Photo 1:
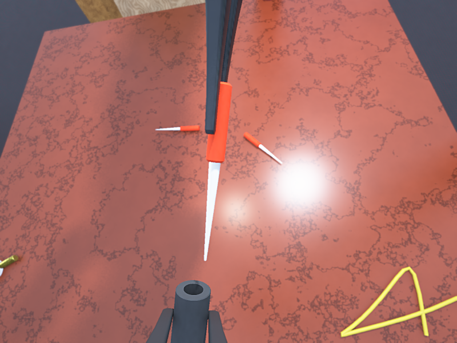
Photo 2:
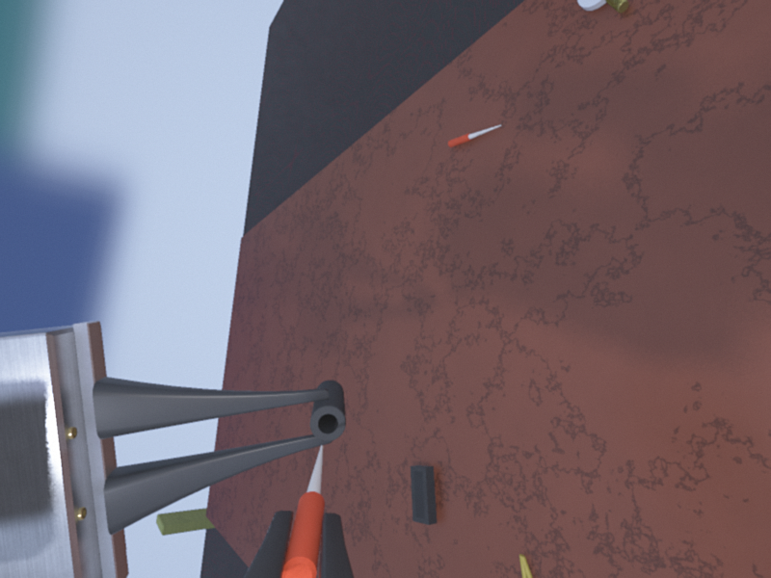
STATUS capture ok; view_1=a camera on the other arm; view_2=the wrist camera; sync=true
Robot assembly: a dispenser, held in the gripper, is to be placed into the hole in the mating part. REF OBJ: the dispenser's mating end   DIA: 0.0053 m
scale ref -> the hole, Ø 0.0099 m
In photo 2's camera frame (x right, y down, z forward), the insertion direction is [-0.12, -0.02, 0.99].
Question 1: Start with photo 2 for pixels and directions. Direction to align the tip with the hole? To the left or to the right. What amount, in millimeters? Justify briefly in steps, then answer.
Tip at [322, 446], hole at [328, 423]
Gap along the axis ≈ 16.8 mm
Pushed straight in, it lands at [323, 432]
Its miss has a component of 4.2 px to the left
Scale that way ≈ 2.06 px/mm
Offset = 4.2 / 2.06 = 2.0 mm
Answer: 2.0 mm right
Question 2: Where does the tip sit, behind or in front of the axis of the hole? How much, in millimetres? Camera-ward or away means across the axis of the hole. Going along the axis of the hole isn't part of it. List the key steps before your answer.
Photo 2: tip at [322, 446], hole at [328, 423]
Photo 1: tip at [205, 260], hole at [193, 289]
Let g be the gap along the axis, d the offset away from photo 2's camera, and s the offset to the right in photo 2
s ≈ -2.0 mm
In photo 2 it looks 9.7 mm out along the axis: 0.32 g + 0.95 d + 0.01 s = 9.7
In photo 1 it looks 13.0 mm out along the axis: 0.86 g - 0.09 d + 0.51 s = 13.0
Solving: g = 16.8 mm, d = 4.6 mm
Answer: 4.6 mm behind
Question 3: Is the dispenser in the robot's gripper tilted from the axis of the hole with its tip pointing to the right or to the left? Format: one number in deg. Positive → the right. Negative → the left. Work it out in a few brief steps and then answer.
Tip at [322, 446]
50 mm back along its center line: [311, 505]
If it were straight, that would be at [316, 506]
The difference has a component of 5.5 px to the left
At about 3.08 px/mm, that's 5.5 / 3.08 = 1.8 mm
Its back end leans asin(1.8 / 50) = 2° that way, so its tip points to the right
Answer: 2
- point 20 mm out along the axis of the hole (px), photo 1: [197, 250]
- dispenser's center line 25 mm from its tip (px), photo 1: [210, 210]
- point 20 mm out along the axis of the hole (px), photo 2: [327, 439]
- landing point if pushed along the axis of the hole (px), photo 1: [201, 292]
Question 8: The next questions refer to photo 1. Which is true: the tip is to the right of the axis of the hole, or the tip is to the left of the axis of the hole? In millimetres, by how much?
4.2 mm right
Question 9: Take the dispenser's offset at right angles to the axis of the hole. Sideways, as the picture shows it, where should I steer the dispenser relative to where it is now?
Further left
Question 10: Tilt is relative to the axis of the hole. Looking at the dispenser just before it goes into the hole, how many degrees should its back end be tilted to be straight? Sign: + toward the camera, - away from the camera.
-2°
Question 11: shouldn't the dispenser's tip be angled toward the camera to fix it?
yes
